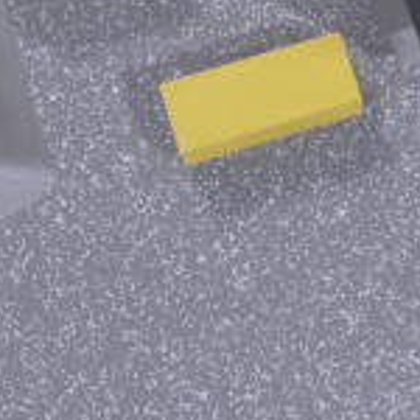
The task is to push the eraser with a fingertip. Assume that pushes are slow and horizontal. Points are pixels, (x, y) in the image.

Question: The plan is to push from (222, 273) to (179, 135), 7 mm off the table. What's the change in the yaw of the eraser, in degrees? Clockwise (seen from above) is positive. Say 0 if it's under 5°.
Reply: 17
